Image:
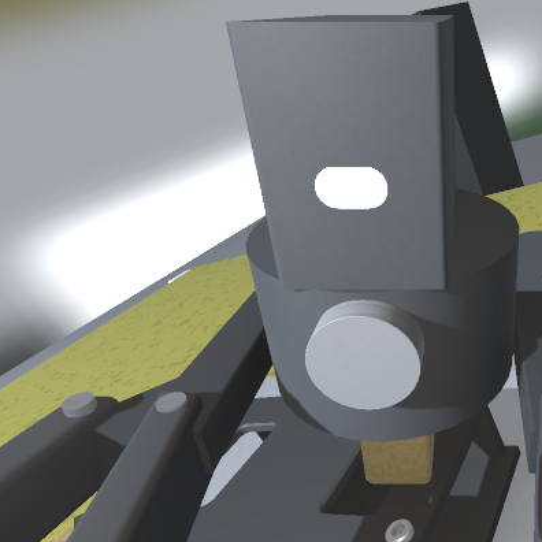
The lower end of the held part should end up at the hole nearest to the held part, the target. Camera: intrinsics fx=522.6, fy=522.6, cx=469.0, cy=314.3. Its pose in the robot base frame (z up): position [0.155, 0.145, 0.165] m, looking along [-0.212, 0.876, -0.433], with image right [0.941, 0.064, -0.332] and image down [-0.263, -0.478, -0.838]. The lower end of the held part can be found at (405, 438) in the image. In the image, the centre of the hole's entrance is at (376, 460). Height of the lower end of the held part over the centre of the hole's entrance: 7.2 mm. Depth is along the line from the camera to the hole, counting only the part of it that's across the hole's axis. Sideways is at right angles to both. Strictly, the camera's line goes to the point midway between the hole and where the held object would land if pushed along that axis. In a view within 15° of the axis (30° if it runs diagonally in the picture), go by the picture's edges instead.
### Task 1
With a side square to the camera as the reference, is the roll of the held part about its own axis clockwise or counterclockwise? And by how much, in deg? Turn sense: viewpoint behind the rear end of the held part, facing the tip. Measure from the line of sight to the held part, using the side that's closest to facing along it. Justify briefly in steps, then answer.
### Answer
Across its tip, its midline runs from (377, 438) to (433, 438)
Square to the camera, that would run from (376, 441) to (433, 434)
So it's rolled about 9° clockwise
=> clockwise, 9 deg
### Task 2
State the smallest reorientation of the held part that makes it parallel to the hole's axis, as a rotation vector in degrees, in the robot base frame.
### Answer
[-2, -20, 0]
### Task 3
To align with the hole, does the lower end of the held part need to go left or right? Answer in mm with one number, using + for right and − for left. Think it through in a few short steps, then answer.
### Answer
Tip at (405, 438), hole at (376, 460)
Gap along the axis ≈ 7.2 mm
Pushed straight in, it lands at (415, 458)
Its miss has a component of 35.7 px right
Scale that way ≈ 3.85 px/mm
Offset = 35.7 / 3.85 = 9.3 mm
=> -9.3
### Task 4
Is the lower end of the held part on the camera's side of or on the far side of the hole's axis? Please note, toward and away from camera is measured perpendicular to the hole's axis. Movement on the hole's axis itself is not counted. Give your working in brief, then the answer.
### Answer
Tip at (405, 438), hole at (376, 460)
Gap along the axis ≈ 7.2 mm
Pushed straight in, it lands at (415, 458)
Its miss has a component of 18.3 px towards the camera
Scale that way ≈ 2.23 px/mm
Offset = 18.3 / 2.23 = 8.2 mm
=> camera's side
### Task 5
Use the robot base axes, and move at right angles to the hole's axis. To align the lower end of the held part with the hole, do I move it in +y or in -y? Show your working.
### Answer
Move right ≈ -9.3 mm, along [0.87, 0.49, 0.00]
Move away from the camera ≈ 8.2 mm, along [-0.49, 0.87, 0.00]
y: -9.3 × 0.49 + 8.2 × 0.87 = 2.6 mm
=> +y
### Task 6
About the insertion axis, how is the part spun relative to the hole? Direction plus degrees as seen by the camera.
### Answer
CCW 19°
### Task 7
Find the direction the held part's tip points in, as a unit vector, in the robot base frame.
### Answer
[-0.33, 0.03, -0.94]
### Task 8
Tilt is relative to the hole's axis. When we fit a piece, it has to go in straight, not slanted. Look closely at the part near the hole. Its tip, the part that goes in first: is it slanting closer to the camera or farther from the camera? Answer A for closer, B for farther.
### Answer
B
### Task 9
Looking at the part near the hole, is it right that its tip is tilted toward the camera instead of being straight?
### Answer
No
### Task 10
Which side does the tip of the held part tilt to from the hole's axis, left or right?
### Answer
left
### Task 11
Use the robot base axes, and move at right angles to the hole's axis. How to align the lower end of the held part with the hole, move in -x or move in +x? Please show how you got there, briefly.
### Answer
Move right ≈ -9.3 mm, along [0.87, 0.49, 0.00]
Move away from the camera ≈ 8.2 mm, along [-0.49, 0.87, 0.00]
x: -9.3 × 0.87 + 8.2 × -0.49 = -12.1 mm
=> -x
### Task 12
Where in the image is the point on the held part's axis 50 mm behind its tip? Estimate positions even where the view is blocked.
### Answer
(390, 261)
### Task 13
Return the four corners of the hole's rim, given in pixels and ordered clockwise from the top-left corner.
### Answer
(378, 419), (428, 416), (374, 513), (317, 510)
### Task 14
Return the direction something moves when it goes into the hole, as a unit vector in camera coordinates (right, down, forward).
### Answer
[0.33, 0.84, 0.43]
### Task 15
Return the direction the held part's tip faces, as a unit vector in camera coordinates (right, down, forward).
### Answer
[0.00, 0.86, 0.51]
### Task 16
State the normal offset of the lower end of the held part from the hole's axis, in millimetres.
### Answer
12.4 mm
